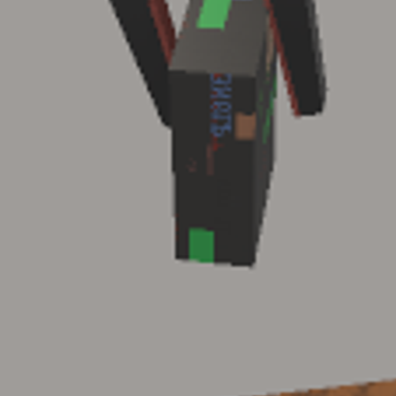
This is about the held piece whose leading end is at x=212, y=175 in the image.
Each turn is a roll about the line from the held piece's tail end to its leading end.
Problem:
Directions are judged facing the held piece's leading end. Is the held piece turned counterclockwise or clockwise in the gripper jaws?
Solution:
clockwise
